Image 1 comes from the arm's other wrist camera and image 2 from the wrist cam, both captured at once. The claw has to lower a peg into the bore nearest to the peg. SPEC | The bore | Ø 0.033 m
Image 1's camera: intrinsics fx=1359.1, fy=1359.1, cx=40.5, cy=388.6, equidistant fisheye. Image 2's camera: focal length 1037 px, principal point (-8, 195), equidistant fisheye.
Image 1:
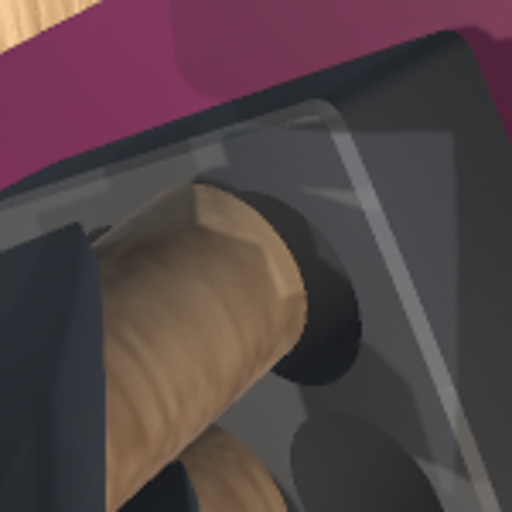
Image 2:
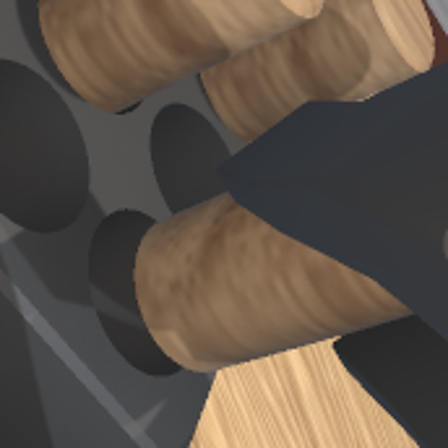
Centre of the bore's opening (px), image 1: (276, 290)
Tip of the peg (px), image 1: (228, 269)
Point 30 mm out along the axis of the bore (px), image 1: (134, 383)
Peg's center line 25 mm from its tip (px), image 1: (123, 355)
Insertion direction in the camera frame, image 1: [0.75, -0.47, 0.46]
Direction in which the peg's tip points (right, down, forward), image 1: [0.67, -0.54, 0.52]
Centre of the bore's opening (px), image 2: (147, 291)
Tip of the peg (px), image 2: (186, 295)
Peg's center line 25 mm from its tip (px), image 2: (287, 260)
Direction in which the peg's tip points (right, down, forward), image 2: [-0.58, 0.31, 0.75]
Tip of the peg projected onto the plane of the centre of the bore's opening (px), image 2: (170, 301)
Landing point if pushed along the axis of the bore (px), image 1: (246, 257)

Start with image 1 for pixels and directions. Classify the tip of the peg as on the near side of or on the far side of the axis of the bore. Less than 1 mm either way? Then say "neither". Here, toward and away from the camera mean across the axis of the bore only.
Far side

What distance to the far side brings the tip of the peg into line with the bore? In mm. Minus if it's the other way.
-1.9

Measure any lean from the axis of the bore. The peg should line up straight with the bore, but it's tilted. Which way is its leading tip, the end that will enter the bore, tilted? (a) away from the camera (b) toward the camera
a

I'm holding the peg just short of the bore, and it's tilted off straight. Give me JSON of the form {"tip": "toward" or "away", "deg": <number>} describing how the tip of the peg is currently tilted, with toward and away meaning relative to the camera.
{"tip": "away", "deg": 4}

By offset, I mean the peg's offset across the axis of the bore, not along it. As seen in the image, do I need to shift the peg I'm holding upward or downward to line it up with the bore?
downward

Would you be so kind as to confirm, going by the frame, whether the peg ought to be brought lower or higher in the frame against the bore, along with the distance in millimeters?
Lower, 6.7 mm
